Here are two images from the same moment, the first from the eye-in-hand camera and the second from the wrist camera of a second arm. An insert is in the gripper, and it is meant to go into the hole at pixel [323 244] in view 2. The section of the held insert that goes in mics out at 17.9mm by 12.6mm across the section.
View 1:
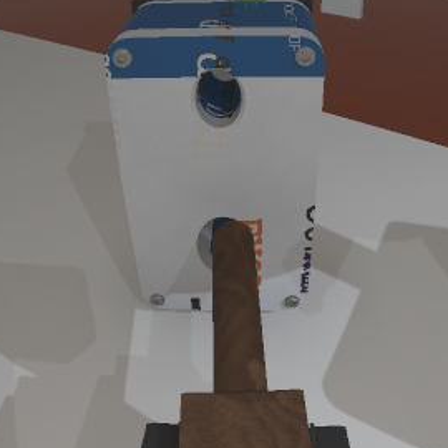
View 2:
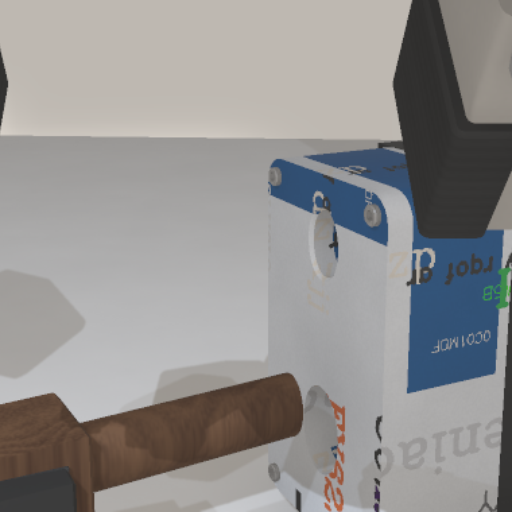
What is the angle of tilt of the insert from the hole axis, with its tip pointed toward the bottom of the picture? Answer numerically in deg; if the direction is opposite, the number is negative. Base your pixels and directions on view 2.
-2

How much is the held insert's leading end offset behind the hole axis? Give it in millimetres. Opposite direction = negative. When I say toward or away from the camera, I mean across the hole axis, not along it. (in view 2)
13.9

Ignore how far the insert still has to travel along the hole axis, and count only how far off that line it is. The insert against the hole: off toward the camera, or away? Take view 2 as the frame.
away

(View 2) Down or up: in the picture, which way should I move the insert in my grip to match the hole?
up

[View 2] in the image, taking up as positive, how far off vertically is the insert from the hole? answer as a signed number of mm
-40.0 mm

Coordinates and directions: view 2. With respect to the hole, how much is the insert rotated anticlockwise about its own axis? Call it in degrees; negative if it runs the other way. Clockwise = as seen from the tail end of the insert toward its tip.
-1

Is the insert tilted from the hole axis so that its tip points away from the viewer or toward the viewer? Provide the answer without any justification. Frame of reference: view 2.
away

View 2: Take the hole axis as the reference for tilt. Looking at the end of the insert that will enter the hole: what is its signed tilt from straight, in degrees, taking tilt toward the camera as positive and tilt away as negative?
-3°
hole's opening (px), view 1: (218, 100)
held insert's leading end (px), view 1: (233, 243)
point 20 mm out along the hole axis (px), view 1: (212, 135)
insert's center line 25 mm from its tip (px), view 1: (236, 304)
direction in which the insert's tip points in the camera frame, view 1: [-0.06, -0.52, 0.85]
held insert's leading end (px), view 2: (290, 404)
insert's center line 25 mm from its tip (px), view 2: (207, 426)
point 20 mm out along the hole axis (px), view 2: (256, 254)
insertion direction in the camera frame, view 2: [0.92, -0.10, 0.39]
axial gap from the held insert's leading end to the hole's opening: 11.7 mm
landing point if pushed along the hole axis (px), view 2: (327, 396)
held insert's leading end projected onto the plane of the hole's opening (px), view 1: (234, 219)
